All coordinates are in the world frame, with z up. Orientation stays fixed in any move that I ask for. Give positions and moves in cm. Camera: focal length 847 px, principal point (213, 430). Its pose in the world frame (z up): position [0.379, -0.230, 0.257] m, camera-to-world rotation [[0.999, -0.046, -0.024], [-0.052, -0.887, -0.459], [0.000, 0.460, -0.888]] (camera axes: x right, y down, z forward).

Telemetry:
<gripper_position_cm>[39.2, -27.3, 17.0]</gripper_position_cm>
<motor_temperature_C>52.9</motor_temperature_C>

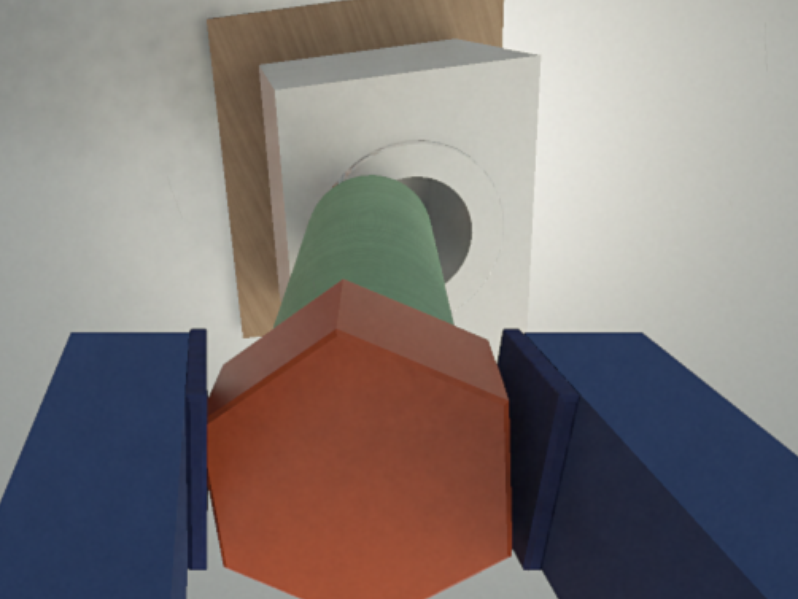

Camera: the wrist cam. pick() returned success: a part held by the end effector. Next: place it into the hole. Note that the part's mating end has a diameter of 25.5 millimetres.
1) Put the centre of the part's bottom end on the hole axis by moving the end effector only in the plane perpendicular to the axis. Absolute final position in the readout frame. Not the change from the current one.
[40.2, -27.5, 17.0]
